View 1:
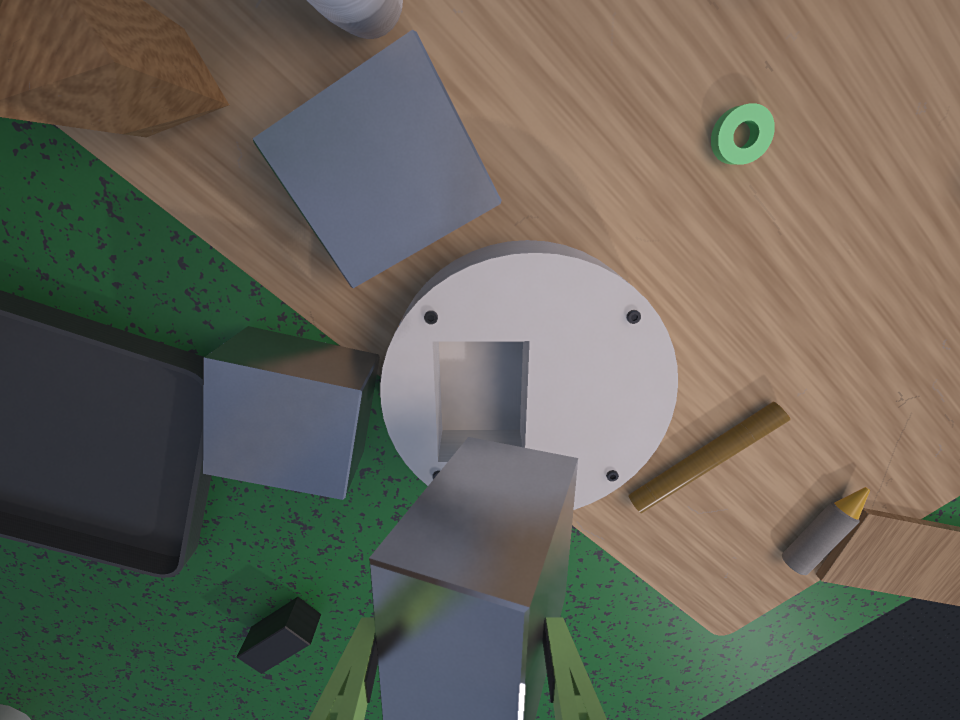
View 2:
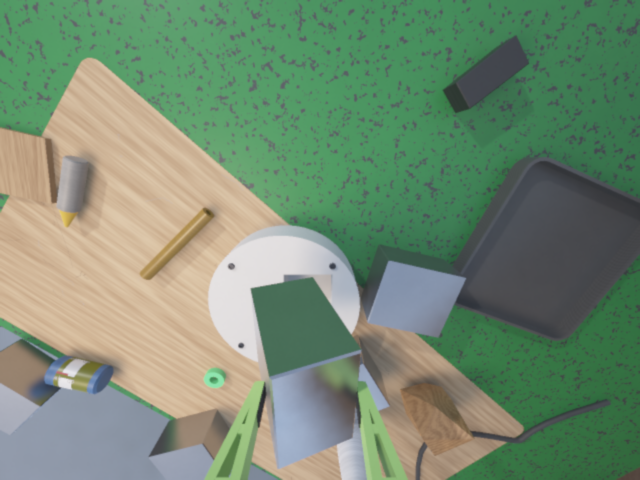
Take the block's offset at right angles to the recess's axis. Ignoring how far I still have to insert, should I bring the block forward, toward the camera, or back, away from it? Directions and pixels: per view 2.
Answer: I should bring it back.

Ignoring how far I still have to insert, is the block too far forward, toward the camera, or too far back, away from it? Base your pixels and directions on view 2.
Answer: It's too far forward.

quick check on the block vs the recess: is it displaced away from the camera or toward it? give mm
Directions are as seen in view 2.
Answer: toward the camera, 17 mm

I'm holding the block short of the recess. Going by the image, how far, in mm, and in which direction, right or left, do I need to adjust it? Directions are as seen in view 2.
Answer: 16 mm, right

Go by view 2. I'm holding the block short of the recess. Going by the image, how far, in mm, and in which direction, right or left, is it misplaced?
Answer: 16 mm, left

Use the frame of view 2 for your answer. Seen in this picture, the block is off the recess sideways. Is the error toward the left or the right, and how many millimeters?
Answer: Toward the left, 16 mm

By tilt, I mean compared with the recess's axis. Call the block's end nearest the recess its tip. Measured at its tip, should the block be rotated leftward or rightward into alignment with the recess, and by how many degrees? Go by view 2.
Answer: Rightward, 21°

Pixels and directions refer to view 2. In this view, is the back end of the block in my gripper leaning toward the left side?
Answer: No

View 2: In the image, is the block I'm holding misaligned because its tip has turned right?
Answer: No
